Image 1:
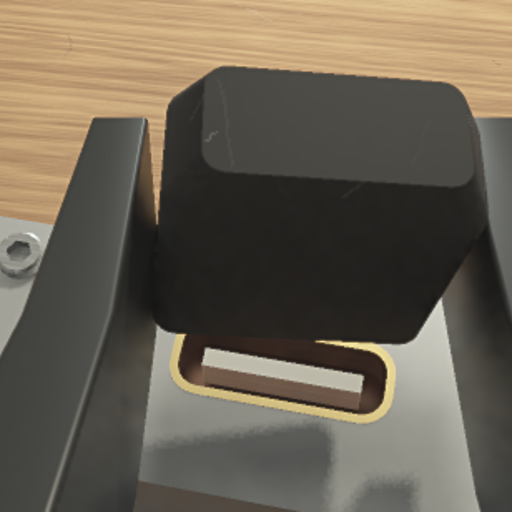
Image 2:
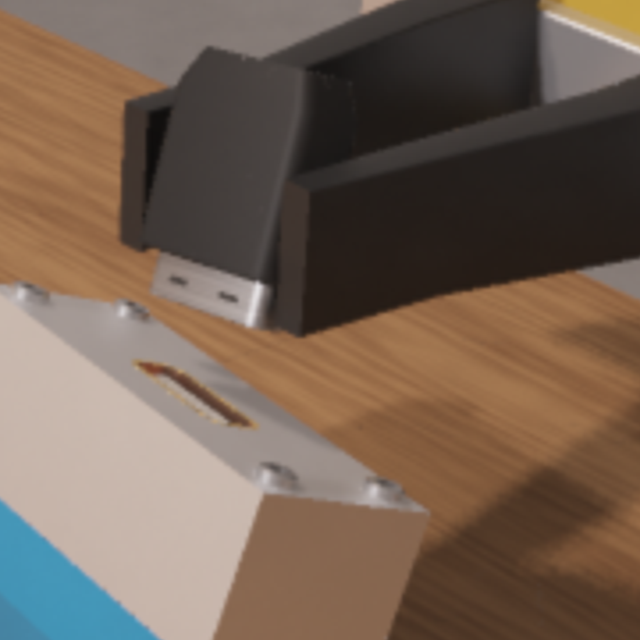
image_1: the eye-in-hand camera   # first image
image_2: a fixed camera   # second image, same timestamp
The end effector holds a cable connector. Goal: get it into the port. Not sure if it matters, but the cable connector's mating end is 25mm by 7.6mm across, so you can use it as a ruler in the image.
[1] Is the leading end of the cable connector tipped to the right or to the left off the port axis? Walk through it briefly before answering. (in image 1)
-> Leading end at (278, 308)
30 mm back along its center line: (321, 178)
If it were straight, that would be at (275, 170)
The difference has a component of 45.1 px to the right
At about 10.9 px/mm, that's 45.1 / 10.9 = 4.1 mm
Its tail end leans asin(4.1 / 30) = 8° that way, so its leading end points to the left
=> left
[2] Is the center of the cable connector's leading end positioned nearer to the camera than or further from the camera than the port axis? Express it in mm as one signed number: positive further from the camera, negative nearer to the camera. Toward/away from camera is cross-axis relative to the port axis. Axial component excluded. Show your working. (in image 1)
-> Image 1: leading end at (278, 308), port at (282, 367)
Image 2: leading end at (215, 312), port at (194, 393)
Let g be the gap along the axis, d the offset away from image 1's camera, and s the offset to the right in image 1
s ≈ -0.3 mm
In image 1 it looks 6.6 mm out along the axis: 0.37 g + 0.93 d = 6.6
In image 2 it looks 12.7 mm out along the axis: 0.97 g - 0.17 d + 0.16 s = 12.7
Solving: g = 13.4 mm, d = 1.7 mm
=> 1.7
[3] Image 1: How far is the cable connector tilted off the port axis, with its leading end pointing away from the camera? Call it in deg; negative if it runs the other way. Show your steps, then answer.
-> If it were straight, the cable connector would be seen about 25° from end-on
It's seen about 24° from end-on
Its tail end leans 25 - 24 = 1° nearer to the camera, so its leading end points further from the camera
=> 1
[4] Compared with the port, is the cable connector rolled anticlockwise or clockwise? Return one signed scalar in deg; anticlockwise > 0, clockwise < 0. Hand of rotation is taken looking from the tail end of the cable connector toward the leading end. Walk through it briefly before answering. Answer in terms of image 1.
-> Across its leading end, its midline runs from (169, 302) to (385, 313)
Matched to the port, that would run from (172, 283) to (384, 332)
So it's rolled about 11° anticlockwise
=> 11
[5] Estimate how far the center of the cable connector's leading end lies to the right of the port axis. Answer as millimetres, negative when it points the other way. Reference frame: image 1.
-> -0.3
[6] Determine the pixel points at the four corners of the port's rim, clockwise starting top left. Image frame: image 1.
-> (188, 319), (390, 354), (381, 418), (173, 381)
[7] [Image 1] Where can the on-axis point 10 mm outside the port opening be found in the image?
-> (281, 335)
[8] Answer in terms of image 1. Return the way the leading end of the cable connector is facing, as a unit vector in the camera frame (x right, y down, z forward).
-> [-0.13, 0.55, 0.83]
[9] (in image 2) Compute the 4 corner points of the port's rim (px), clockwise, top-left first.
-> (131, 360), (174, 367), (259, 428), (214, 422)
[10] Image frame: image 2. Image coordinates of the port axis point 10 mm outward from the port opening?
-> (215, 333)
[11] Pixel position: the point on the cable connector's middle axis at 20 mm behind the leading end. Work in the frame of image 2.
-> (247, 184)
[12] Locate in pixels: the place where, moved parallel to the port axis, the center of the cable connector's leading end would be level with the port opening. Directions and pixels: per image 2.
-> (187, 394)
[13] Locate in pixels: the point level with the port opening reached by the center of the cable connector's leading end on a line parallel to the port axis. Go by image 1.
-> (279, 353)
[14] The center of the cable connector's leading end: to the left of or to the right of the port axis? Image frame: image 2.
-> left
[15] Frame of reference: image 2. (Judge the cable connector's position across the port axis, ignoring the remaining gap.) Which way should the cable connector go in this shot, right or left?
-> It should go right.
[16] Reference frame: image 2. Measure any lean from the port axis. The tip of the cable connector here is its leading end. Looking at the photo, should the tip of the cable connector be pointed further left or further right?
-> It should be pointed further left.
